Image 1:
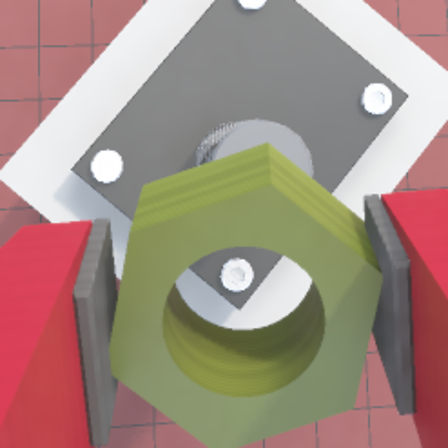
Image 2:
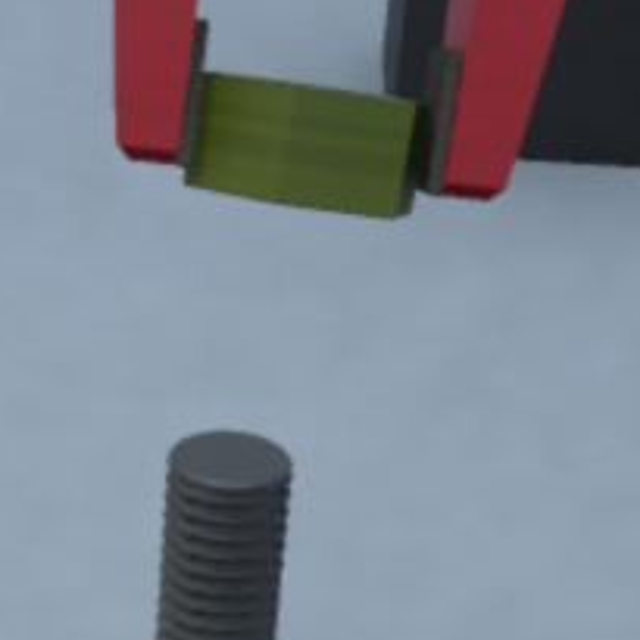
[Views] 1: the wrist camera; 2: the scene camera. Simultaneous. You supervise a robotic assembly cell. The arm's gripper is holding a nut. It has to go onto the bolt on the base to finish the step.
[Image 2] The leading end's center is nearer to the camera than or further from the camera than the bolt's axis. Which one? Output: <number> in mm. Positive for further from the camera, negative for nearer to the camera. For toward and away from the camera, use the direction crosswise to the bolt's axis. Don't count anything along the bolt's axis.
9
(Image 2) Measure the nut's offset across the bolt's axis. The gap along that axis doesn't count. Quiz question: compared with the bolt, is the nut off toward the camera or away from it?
Away from it
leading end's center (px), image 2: [298, 200]
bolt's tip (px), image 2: [230, 456]
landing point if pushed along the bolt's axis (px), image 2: [276, 429]
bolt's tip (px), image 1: [261, 172]
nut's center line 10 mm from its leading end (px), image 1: [243, 305]
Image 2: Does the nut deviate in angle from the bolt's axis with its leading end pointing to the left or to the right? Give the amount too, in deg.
5° left
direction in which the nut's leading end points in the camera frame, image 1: [-0.03, -0.17, 0.98]
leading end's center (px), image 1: [243, 263]
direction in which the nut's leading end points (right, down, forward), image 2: [-0.14, 0.96, 0.22]
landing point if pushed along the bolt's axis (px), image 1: [226, 234]
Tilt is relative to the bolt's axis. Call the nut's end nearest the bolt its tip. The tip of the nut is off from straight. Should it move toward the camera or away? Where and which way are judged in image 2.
away
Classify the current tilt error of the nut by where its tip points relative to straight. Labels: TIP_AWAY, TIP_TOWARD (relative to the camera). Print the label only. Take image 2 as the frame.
TIP_TOWARD
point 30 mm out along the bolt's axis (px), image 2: [250, 229]
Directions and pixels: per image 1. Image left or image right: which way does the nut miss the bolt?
Image left
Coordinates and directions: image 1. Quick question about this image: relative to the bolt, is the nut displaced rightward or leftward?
It's displaced leftward.
